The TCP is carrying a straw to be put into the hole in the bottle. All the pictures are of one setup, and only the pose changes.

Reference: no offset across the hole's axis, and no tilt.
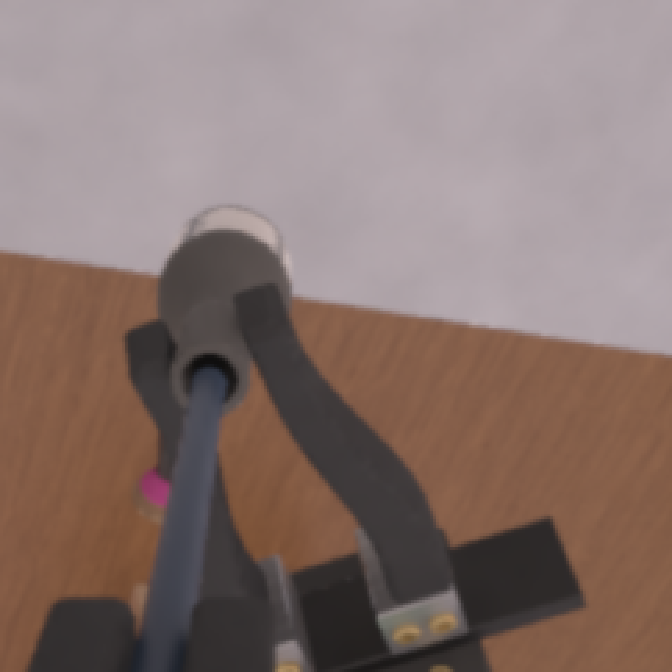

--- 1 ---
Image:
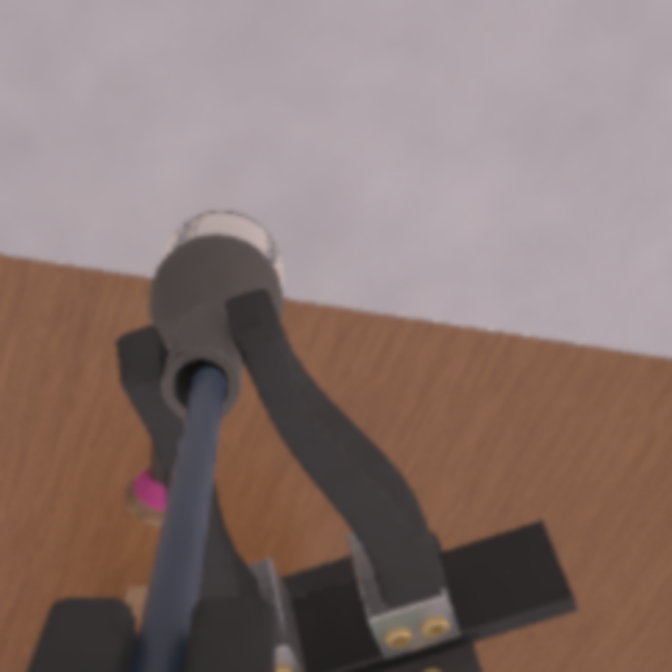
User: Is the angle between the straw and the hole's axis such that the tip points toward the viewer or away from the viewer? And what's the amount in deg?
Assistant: toward, 0.1 degrees

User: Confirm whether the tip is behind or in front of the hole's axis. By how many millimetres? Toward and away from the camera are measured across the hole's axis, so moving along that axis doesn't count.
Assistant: in front, 1.2 mm

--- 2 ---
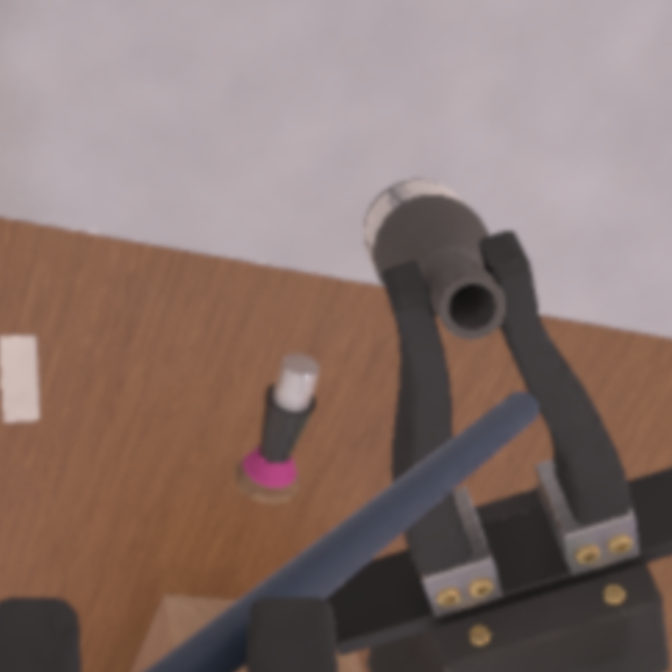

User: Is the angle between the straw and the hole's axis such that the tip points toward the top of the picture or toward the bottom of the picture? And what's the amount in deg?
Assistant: up, 0.7 degrees

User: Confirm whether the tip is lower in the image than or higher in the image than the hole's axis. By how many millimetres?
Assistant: lower, 4.7 mm

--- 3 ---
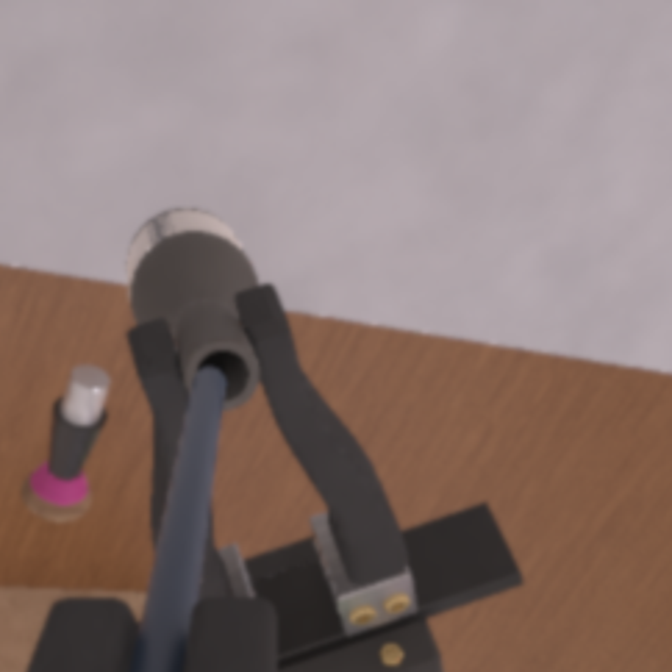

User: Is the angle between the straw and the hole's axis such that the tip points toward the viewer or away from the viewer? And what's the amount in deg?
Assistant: away, 2.4 degrees

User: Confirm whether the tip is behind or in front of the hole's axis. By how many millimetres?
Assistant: in front, 3.1 mm

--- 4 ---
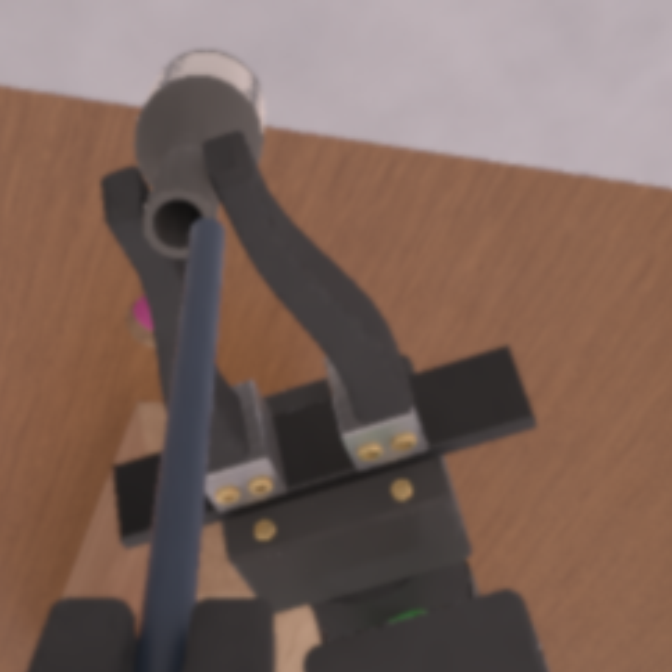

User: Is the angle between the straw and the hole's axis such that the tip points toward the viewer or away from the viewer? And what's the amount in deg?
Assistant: toward, 9.0 degrees

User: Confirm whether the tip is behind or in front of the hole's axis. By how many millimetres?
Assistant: in front, 7.7 mm

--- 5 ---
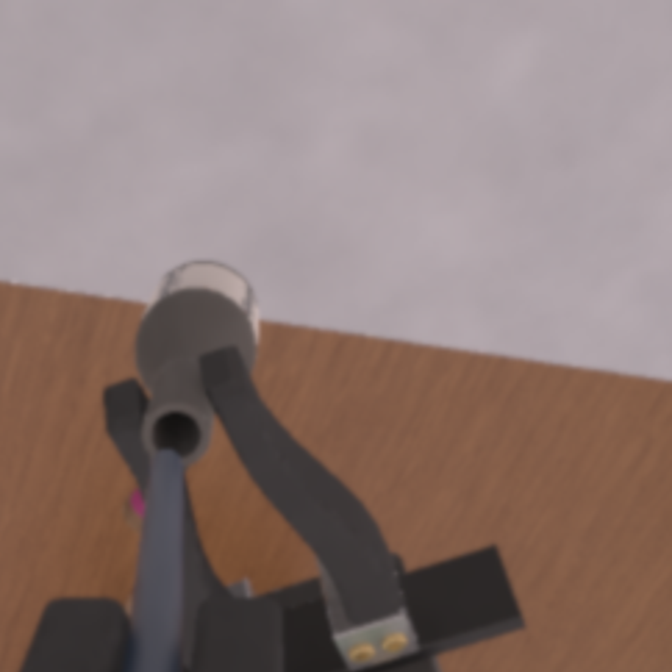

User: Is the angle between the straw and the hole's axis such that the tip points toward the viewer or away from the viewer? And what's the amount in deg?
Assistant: away, 9.8 degrees

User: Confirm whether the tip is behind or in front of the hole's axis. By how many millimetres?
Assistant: in front, 4.4 mm

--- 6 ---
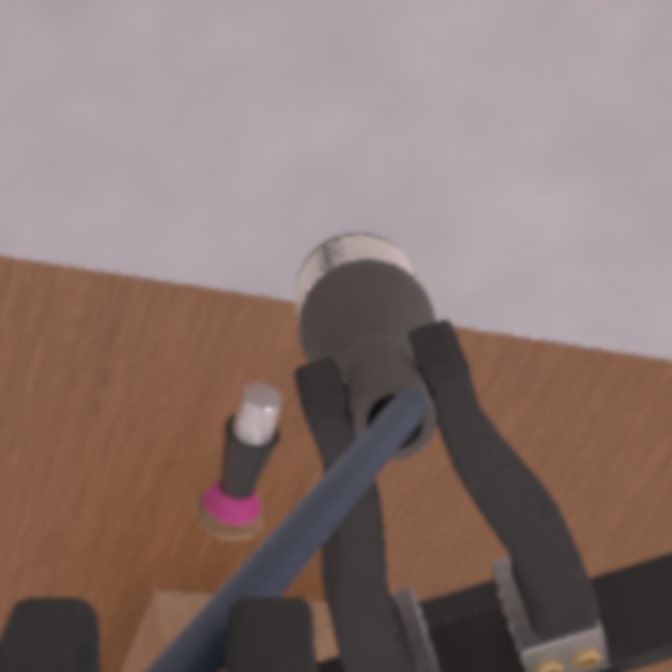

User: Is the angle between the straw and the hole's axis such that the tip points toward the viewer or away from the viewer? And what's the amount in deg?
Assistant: away, 7.5 degrees

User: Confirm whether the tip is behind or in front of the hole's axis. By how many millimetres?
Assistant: in front, 2.3 mm

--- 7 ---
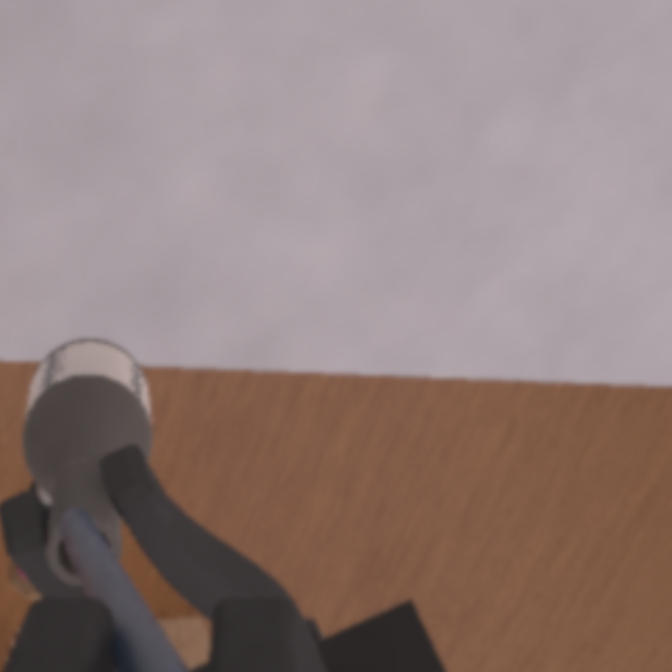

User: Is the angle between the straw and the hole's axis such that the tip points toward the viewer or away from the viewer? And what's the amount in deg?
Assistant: away, 15.0 degrees

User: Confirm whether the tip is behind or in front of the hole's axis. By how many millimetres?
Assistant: in front, 10.3 mm
